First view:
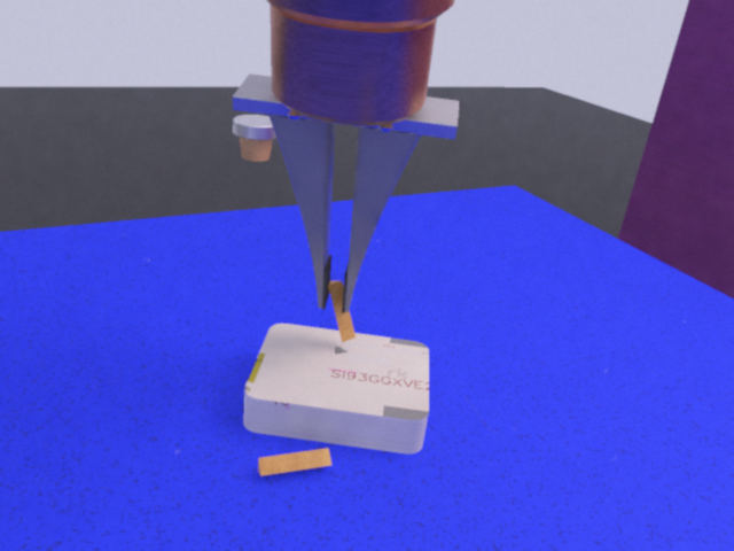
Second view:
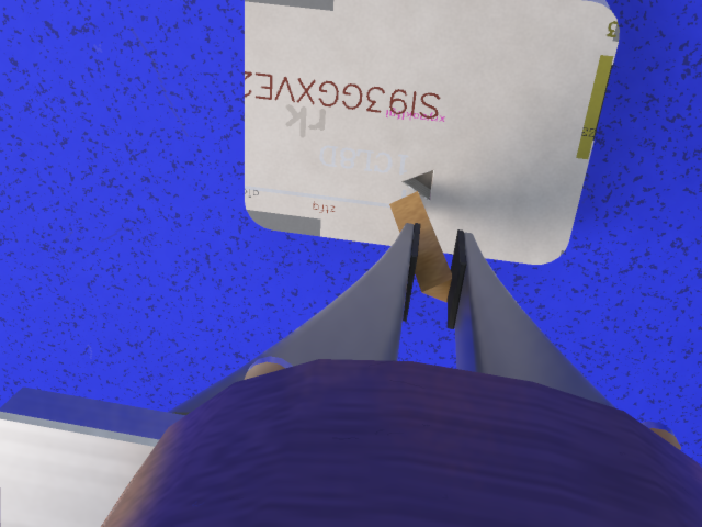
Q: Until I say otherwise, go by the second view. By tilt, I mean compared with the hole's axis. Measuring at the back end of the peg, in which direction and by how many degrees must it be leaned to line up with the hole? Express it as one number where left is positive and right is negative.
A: +20°
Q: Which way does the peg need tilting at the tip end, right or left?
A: Right
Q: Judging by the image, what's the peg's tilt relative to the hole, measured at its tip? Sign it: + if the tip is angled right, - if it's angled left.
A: -20°
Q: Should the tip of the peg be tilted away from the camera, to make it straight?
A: Yes
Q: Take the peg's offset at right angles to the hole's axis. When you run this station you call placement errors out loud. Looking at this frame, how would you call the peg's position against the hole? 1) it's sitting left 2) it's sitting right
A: 1
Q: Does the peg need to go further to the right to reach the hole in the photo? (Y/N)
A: Y
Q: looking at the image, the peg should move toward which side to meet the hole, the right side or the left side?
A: the right side
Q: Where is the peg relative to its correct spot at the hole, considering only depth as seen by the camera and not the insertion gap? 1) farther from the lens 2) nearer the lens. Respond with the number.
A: 1
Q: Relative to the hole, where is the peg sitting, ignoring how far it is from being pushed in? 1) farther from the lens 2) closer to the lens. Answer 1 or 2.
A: 1
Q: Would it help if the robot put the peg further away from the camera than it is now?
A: No
